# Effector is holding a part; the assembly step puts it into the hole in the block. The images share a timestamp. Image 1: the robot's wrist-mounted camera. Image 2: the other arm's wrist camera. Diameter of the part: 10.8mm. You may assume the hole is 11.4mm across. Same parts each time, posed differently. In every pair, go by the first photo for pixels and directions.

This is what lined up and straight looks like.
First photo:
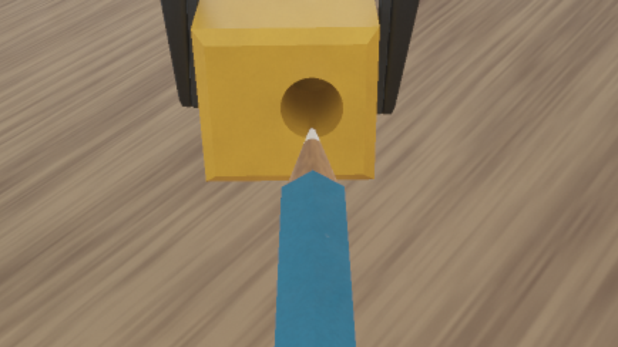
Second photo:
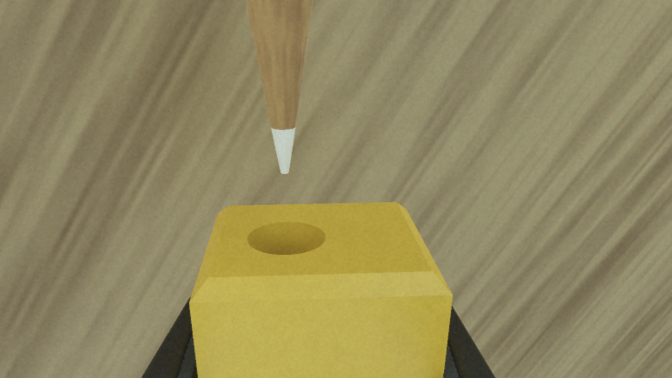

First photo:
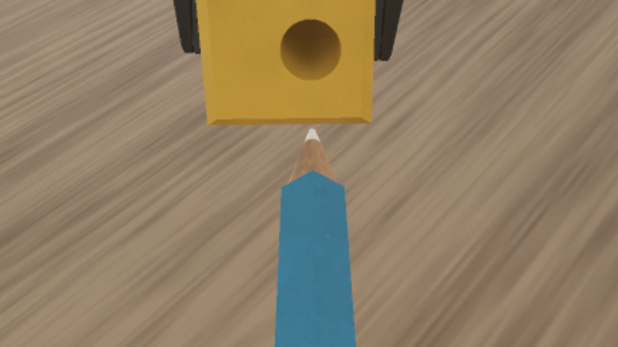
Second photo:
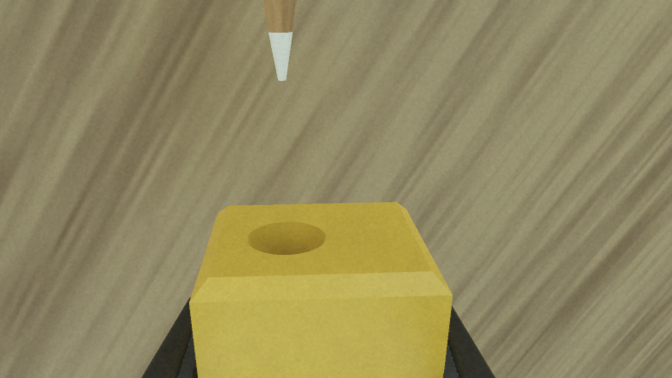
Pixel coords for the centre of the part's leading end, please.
x=312, y=131
